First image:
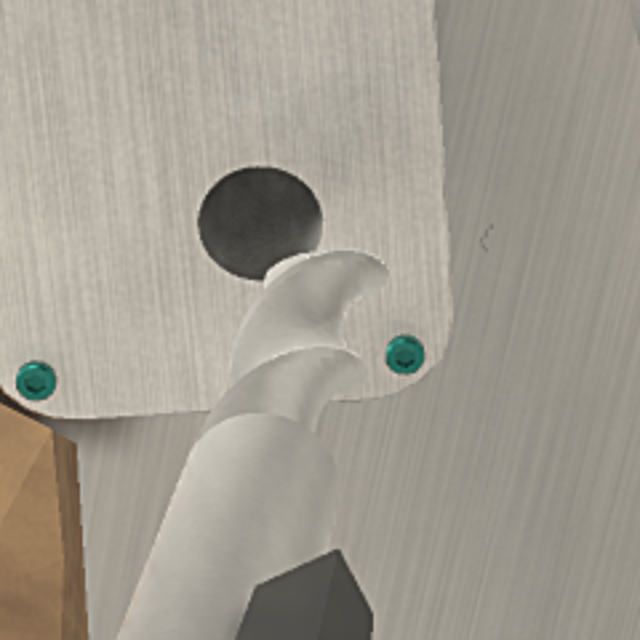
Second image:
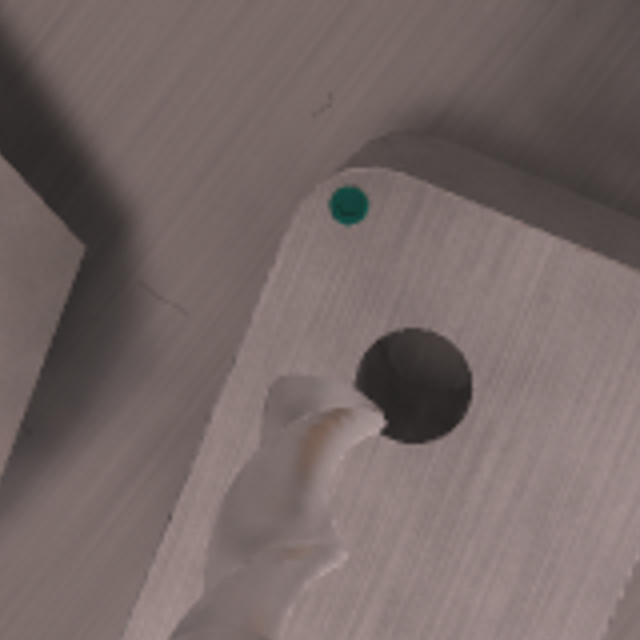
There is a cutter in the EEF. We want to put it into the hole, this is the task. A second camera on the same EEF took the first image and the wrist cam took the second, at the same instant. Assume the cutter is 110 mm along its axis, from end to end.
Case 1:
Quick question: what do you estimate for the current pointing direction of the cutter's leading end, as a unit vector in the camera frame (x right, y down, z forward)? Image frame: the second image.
[-0.02, -0.27, 0.96]

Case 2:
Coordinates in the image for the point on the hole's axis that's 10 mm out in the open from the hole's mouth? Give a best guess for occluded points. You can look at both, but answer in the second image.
[403, 405]

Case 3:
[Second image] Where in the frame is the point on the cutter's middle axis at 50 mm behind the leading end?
[249, 628]

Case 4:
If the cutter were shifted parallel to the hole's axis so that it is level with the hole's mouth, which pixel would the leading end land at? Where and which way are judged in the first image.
[327, 209]

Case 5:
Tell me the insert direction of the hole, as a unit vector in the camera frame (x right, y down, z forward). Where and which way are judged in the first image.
[-0.08, -0.37, 0.92]

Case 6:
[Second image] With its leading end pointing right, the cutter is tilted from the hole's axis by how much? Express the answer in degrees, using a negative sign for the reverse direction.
-1

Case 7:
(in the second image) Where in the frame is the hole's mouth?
[413, 386]

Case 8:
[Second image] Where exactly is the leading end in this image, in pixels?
[327, 405]

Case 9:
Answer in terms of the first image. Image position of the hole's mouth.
[260, 223]

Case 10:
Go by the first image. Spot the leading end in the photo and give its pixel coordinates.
[326, 277]

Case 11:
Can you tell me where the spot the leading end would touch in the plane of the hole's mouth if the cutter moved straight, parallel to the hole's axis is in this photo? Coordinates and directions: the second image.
[351, 371]

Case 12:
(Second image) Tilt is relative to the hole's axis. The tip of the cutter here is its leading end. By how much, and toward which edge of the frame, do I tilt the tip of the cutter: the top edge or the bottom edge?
9° toward the bottom edge

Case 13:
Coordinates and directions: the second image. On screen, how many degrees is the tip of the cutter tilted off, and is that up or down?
9°, up

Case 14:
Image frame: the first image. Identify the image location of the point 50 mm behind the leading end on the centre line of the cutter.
[276, 439]

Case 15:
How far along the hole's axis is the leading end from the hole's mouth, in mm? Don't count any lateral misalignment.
17.6 mm

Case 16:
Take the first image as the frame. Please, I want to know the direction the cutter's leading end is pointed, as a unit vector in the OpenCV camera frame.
[0.00, -0.24, 0.97]

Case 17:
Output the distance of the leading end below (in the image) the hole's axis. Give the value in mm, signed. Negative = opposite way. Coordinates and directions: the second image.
-1.7

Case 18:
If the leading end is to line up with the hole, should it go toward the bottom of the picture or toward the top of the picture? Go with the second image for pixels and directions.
down
